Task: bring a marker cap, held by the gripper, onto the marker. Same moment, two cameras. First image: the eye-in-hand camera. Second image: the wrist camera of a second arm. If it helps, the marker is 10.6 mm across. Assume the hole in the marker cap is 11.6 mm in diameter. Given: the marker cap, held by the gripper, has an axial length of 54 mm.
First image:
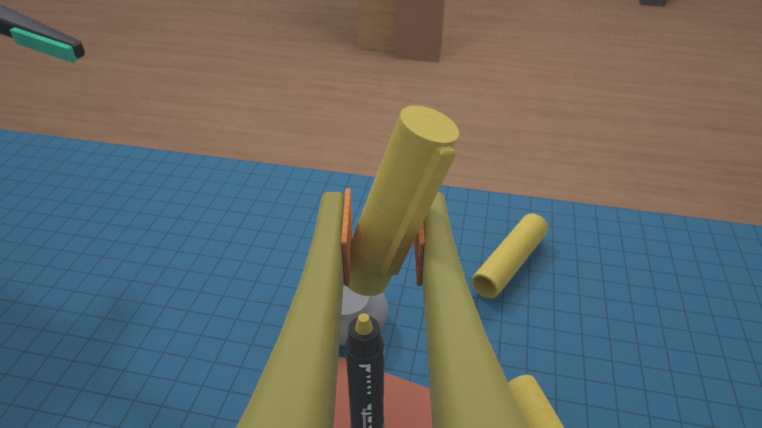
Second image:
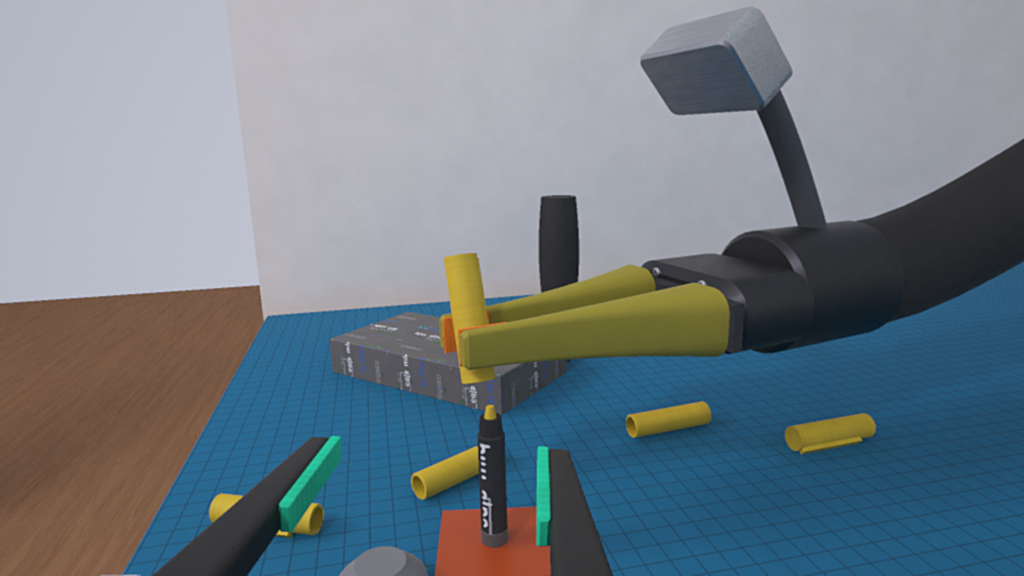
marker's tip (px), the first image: [363, 317]
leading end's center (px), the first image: [363, 277]
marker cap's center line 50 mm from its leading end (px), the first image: [424, 136]
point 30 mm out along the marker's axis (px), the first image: [361, 244]
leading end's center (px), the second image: [478, 381]
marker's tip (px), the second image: [490, 406]
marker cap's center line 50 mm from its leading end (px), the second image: [461, 264]
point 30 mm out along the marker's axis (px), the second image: [487, 339]
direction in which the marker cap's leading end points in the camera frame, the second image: [0.15, 0.99, -0.05]
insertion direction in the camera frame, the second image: [0.03, 0.97, 0.23]
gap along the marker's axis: 12.4 mm
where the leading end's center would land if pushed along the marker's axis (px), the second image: [479, 408]
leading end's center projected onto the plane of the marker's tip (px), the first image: [364, 305]
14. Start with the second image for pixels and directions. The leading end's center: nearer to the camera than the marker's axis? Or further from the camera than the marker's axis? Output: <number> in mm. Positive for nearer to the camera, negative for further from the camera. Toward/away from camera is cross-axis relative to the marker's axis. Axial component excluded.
1.5
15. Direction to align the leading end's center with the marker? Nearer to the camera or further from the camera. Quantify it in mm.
further, 1.5 mm
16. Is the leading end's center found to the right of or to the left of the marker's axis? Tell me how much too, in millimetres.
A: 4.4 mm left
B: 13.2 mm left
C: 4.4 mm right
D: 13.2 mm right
A
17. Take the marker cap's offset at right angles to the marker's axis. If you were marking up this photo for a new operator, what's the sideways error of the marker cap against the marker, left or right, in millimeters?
Left, 4.4 mm
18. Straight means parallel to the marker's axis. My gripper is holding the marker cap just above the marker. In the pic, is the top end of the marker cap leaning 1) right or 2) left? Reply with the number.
2
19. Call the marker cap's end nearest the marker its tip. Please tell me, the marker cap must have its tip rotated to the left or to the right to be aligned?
To the left.
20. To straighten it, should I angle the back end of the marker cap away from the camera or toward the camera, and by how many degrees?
Toward the camera, 16 degrees
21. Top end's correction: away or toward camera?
toward
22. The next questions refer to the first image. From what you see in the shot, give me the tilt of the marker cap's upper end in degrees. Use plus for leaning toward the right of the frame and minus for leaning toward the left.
18°
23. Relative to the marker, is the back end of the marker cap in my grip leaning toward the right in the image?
Yes
